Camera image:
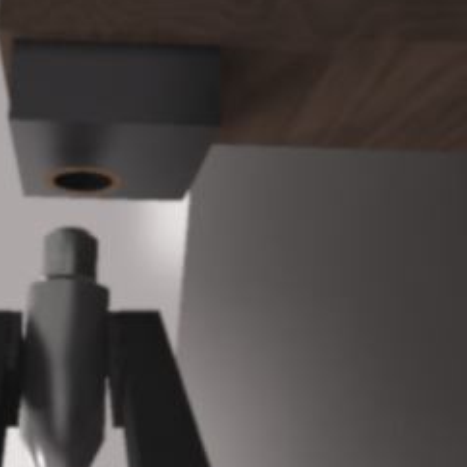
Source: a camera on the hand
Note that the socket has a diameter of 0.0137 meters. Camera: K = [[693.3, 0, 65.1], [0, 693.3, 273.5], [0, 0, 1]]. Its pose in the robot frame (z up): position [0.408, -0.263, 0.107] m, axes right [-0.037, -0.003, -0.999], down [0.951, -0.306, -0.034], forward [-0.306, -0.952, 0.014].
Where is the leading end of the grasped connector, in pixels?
(71, 232)
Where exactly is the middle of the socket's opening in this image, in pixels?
(82, 181)
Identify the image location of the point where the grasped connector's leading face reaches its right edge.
(90, 233)
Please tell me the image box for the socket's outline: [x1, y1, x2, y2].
[52, 170, 113, 191]
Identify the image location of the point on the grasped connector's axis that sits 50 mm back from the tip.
(61, 446)
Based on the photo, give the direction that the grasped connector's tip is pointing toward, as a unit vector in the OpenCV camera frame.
[0.05, -0.97, 0.25]
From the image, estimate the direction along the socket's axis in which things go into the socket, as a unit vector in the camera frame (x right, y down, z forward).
[0.04, -0.98, 0.21]
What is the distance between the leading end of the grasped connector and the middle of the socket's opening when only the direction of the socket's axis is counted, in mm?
8.4 mm
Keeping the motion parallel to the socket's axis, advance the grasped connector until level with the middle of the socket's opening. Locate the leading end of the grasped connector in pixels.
(72, 199)
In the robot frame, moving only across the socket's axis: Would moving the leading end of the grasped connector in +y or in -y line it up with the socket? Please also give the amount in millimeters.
+y, 12.5 mm
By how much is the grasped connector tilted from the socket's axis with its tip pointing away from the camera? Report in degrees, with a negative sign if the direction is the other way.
2
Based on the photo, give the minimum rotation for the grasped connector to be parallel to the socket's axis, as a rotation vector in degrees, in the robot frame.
[0, 1, -2]
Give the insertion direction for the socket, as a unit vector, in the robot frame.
[-1.00, 0.10, 0.00]
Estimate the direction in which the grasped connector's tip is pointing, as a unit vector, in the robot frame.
[-1.00, 0.06, -0.01]
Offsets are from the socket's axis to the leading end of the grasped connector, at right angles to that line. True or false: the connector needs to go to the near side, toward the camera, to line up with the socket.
True
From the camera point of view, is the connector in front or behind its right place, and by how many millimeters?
Behind, 12.6 mm
